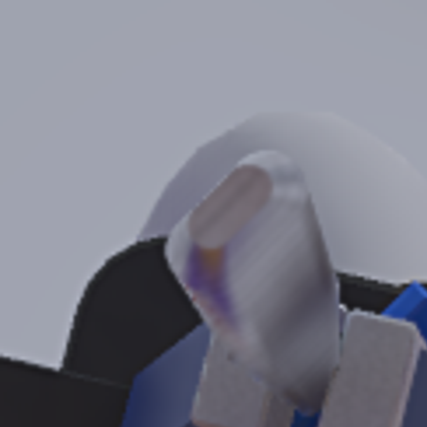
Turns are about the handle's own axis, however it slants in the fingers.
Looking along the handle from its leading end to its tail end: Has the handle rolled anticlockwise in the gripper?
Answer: no
